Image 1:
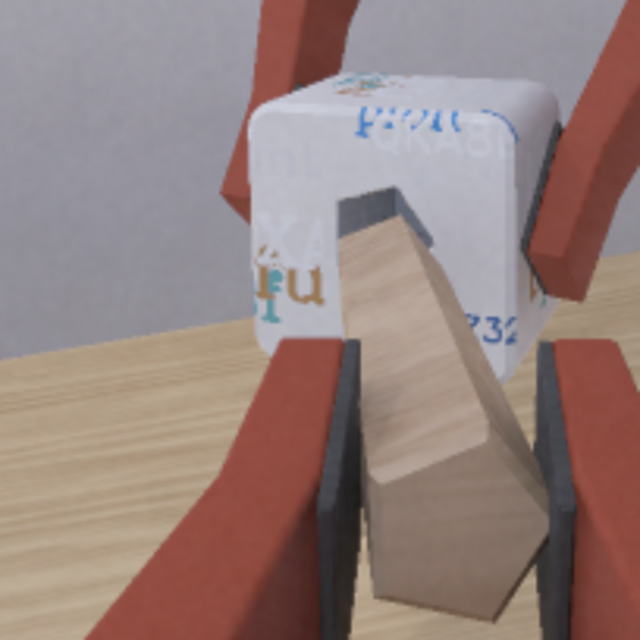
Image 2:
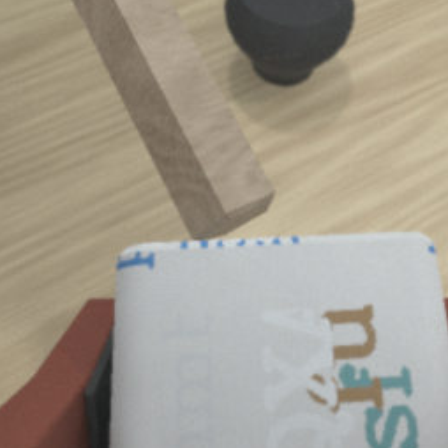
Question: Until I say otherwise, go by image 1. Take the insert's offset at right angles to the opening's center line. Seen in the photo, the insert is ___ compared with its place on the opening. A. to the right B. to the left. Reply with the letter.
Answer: A
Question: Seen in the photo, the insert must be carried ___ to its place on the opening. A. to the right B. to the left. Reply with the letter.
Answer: B
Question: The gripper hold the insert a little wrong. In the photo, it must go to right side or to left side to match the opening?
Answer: Left side
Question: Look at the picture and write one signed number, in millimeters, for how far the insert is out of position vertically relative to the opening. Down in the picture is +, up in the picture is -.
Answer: +1.7 mm
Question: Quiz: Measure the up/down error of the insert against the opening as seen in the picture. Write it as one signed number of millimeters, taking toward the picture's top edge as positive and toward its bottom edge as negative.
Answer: -1.7 mm
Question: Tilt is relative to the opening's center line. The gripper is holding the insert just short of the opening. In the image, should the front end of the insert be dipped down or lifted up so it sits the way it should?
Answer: up
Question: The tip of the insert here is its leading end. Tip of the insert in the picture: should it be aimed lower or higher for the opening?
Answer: higher
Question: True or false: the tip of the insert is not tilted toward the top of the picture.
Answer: True
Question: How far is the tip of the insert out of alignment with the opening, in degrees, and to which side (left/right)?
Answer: 25 degrees, left
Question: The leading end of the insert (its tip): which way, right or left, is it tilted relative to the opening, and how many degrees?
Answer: Left, 25°
